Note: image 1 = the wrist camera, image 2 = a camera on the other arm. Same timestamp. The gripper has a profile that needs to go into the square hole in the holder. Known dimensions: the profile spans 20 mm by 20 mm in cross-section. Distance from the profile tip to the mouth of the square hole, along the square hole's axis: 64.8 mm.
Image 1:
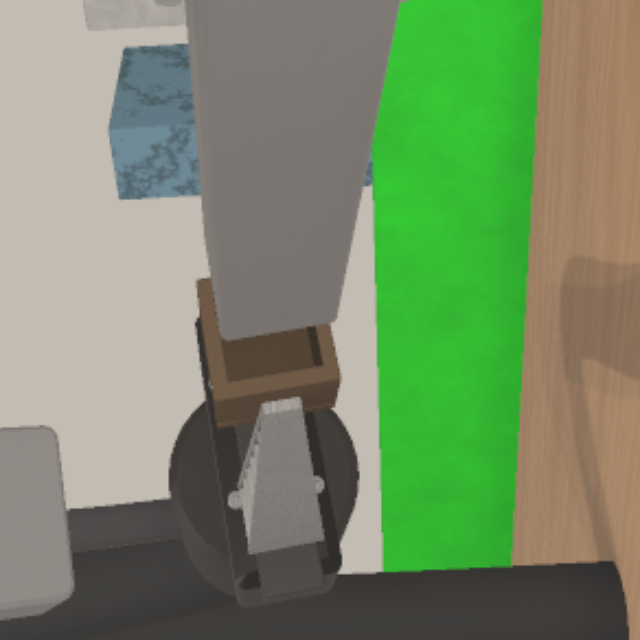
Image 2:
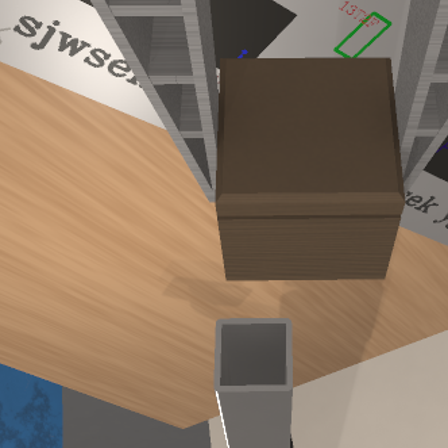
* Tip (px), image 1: (270, 275)
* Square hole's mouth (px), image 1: (267, 327)
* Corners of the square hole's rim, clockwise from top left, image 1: (212, 290), (305, 274), (323, 365), (227, 382)
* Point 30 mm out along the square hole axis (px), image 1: (269, 281)
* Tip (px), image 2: (253, 353)
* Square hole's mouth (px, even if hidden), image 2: (303, 213)
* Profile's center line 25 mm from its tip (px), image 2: (256, 385)
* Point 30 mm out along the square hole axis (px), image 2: (300, 285)
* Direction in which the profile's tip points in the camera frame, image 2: [0.01, -0.46, -0.89]
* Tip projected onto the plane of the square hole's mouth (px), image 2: (242, 224)
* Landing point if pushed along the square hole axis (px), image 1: (265, 379)

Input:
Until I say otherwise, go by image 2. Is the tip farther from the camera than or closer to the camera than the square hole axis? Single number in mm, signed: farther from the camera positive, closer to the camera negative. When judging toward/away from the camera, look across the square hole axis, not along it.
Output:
-2.2

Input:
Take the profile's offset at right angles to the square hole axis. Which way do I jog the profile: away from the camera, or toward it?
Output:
away

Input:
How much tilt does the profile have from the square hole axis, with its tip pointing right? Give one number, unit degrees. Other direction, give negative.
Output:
0.1

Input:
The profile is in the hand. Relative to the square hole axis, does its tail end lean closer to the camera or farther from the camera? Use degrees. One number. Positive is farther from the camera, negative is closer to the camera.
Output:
0.1

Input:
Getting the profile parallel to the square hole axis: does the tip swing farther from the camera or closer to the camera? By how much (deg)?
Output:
0.1° farther

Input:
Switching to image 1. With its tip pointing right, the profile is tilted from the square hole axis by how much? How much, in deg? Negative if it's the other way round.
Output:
-0.1
